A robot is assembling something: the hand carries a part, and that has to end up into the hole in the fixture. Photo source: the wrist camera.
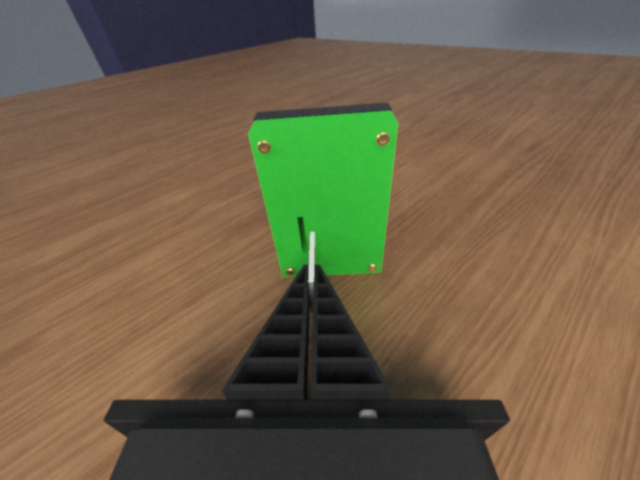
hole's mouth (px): (302, 235)
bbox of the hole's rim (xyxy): [296, 216, 308, 252]
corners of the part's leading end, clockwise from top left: (310, 231), (314, 231), (315, 263), (311, 263)
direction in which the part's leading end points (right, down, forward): [0.00, -0.68, 0.73]
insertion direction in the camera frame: [0.00, -0.67, 0.74]
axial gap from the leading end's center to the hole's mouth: 2.4 mm
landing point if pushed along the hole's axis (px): (312, 245)
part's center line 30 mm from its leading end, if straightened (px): (311, 294)
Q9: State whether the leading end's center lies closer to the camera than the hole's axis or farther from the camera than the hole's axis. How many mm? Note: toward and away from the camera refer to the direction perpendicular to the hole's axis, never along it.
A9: farther, 6.7 mm
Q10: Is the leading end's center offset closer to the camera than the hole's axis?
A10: no
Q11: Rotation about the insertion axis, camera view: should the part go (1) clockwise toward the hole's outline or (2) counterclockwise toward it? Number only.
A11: 2
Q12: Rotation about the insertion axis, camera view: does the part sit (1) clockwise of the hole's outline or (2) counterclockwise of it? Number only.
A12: 1
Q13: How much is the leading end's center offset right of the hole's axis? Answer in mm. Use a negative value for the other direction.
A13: 5.6
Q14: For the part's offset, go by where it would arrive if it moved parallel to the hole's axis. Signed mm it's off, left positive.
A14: -5.6 mm
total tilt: 1°
